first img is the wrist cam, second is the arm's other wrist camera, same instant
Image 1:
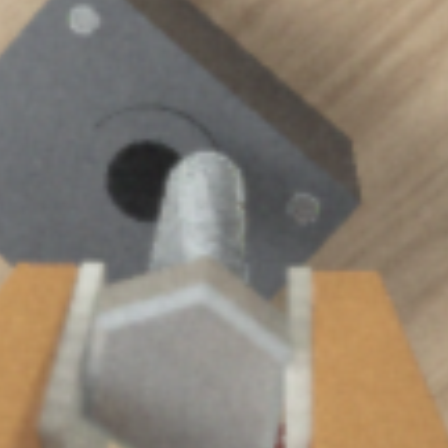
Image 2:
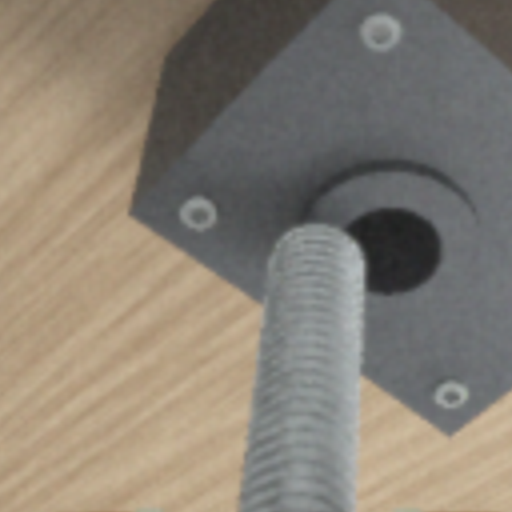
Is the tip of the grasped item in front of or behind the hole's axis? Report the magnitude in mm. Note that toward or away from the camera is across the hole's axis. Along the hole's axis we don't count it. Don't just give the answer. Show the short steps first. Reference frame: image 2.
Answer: Image 2: tip at x=317, y=261, hole at x=389, y=252
Image 1: tip at x=206, y=187, hole at x=148, y=182
Let g be the gap along the axis, d the offset away from image 2's camera, and s the offset to the right in image 2
s ≈ -7.7 mm
In image 2 it looks 0.2 mm out along the axis: 0.55 g + 0.84 d + 0.05 s = 0.2
In image 1 it looks -2.8 mm out along the axis: 0.27 g - 0.82 d + 0.51 s = -2.8
Solving: g = 2.1 mm, d = -0.7 mm
Answer: 0.7 mm in front
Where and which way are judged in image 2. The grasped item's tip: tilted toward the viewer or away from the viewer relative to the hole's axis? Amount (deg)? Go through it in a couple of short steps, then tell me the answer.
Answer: If it were straight, the grasped item would be seen about 33° from end-on
It's seen about 33° from end-on
Its rear end leans 33 - 33 = 0°
Answer: 0°
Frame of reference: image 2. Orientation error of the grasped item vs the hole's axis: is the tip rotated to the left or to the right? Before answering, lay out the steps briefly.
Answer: Tip at x=317, y=261
30 mm back along its center line: x=301, y=452
If it were straight, that would be at x=319, y=453
The difference has a component of 17.8 px to the left
At about 11.62 px/mm, that's 17.8 / 11.62 = 1.5 mm
Its rear end leans asin(1.5 / 30) = 3° that way, so its tip points to the right
Answer: Right
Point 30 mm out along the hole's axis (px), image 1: x=114, y=246
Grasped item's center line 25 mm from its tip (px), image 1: x=200, y=243
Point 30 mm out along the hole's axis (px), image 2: x=408, y=439
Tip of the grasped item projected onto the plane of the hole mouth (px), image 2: x=316, y=250
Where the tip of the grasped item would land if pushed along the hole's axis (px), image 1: x=207, y=184
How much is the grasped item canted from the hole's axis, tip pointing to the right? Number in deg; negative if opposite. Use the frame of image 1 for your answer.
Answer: -3
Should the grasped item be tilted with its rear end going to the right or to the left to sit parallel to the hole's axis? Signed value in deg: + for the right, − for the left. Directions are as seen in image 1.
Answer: -3
